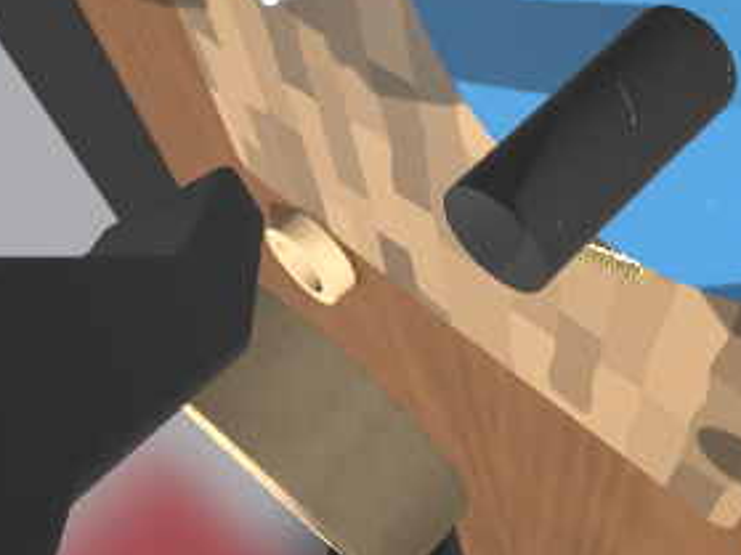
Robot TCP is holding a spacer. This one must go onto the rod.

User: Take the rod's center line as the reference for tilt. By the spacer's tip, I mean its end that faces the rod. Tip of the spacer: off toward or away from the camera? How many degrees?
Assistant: Toward, 2°

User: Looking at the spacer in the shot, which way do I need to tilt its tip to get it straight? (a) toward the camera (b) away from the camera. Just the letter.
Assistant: b

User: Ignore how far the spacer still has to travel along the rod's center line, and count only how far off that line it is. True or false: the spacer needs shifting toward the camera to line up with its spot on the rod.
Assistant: False

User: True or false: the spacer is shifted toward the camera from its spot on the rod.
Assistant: True

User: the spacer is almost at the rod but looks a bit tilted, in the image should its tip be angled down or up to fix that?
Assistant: its tip should be angled down.

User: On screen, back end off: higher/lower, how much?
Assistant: Lower, 3°

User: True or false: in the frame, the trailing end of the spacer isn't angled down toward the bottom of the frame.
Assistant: False
